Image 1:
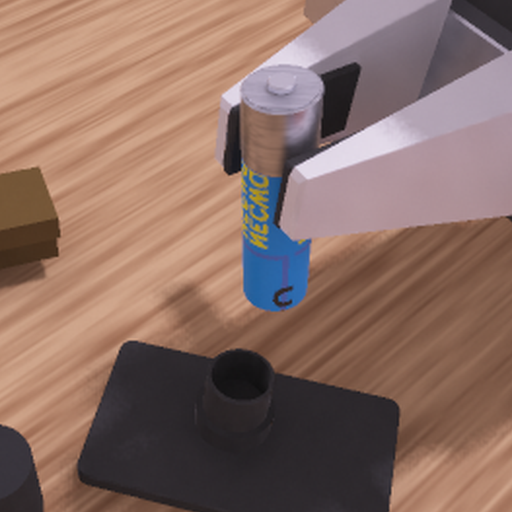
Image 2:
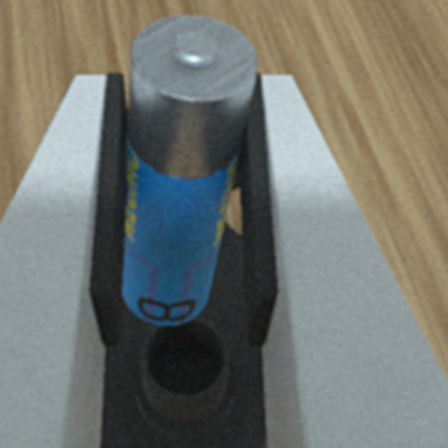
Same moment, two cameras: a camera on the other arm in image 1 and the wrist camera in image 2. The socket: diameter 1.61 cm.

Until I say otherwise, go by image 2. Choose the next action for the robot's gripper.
Swing the grasped cell's tail end 5° left and 5° towards the camera, pivoting on its tip. Shift the grasped cell 3.3 mm right and 1.9 mm away from the camera. Then guide it straight in.
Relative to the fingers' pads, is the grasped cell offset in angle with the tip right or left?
Left
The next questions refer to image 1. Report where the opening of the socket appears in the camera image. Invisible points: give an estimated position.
(241, 375)
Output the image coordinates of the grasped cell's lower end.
(274, 288)
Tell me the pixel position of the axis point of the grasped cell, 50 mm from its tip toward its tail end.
(281, 86)
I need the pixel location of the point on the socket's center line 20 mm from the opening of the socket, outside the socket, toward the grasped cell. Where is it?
(250, 328)
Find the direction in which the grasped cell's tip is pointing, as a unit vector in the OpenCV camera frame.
[0.10, 0.55, 0.83]
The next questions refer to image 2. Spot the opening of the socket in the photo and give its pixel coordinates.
(185, 355)
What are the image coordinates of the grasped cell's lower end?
(165, 287)
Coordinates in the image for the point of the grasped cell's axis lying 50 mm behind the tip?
(194, 53)
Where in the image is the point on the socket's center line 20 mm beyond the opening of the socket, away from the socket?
(185, 316)
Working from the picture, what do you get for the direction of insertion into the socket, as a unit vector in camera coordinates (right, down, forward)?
[0.00, 0.58, 0.81]
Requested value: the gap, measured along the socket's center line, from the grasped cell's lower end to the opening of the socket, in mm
36.6 mm
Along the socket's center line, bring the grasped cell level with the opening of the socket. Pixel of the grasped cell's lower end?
(169, 365)
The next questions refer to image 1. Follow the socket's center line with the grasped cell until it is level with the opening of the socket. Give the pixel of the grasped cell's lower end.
(254, 381)
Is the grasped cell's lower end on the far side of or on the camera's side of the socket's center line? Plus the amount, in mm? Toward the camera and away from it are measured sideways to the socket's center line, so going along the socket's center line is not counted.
Camera's side, 0.9 mm
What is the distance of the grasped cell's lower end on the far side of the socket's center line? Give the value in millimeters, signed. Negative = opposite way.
-0.9
